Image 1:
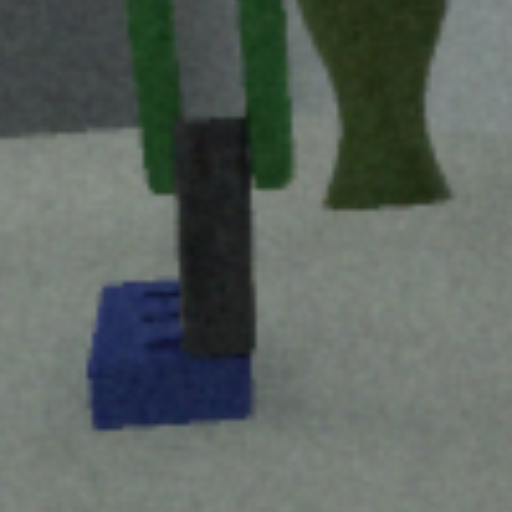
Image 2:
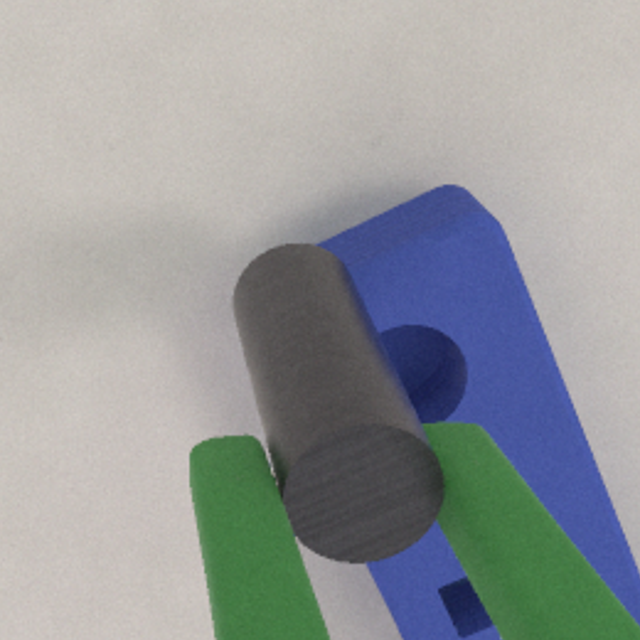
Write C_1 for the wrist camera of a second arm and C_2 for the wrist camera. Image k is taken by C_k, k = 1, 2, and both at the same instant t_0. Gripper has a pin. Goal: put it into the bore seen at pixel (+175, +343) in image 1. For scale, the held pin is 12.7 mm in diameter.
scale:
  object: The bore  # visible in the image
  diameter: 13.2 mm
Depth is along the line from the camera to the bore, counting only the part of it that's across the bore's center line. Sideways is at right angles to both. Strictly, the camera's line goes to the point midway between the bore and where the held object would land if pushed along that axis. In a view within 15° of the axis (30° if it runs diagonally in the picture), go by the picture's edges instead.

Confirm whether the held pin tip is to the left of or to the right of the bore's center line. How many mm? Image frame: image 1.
Right, 7.4 mm
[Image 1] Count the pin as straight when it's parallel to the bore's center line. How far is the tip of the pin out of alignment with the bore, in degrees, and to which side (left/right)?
2 degrees, left
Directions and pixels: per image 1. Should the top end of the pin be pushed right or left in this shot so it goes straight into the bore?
Left.
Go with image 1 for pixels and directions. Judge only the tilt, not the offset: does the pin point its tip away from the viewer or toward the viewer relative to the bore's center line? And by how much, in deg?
Toward, 1 degree
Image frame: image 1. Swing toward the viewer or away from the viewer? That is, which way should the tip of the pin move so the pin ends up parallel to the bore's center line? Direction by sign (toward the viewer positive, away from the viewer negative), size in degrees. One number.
-1
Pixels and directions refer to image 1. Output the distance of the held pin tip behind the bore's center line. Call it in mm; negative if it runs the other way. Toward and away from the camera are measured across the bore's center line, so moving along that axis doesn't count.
-14.4
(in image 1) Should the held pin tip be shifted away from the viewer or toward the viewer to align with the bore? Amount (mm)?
Away, 14.4 mm
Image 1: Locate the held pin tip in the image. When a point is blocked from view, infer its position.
(219, 349)
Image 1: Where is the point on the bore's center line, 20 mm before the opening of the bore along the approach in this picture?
(167, 231)
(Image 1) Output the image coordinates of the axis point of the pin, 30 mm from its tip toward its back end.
(212, 171)
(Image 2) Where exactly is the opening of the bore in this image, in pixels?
(406, 382)
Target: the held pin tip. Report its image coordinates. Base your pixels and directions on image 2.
(294, 300)
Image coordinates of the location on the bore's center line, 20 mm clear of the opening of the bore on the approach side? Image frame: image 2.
(457, 469)
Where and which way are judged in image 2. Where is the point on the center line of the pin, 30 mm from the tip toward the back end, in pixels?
(344, 441)
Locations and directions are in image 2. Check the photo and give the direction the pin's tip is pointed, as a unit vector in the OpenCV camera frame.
[-0.03, -0.44, 0.90]
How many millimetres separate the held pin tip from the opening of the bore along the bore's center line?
1.0 mm
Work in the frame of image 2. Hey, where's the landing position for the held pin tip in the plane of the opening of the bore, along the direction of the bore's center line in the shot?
(292, 297)
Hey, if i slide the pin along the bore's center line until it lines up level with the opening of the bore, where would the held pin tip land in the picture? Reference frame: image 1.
(219, 355)
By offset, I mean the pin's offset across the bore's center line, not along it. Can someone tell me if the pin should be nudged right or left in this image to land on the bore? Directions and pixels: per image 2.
It should be nudged right.
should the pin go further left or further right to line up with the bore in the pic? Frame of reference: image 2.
further right
